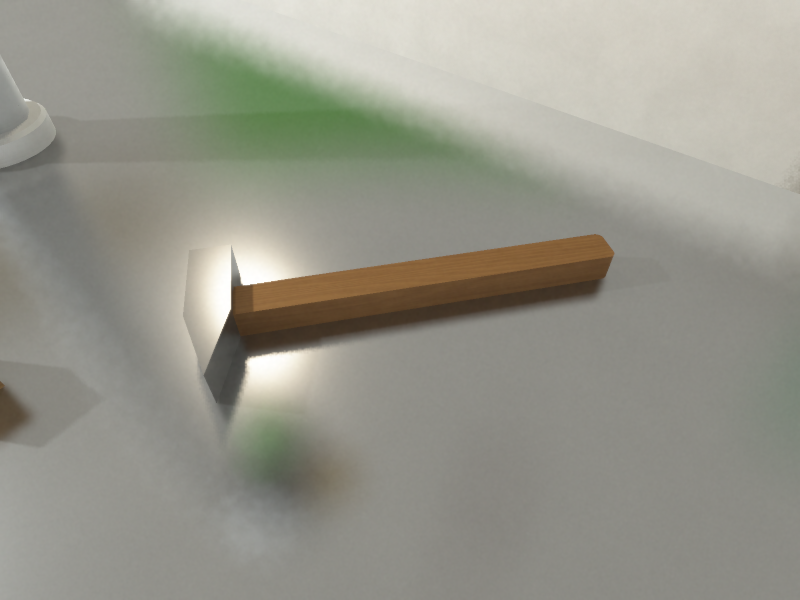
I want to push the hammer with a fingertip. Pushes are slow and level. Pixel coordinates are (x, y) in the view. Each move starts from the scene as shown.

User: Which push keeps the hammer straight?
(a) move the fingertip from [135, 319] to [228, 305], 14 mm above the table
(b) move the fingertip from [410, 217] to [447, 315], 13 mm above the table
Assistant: (a)
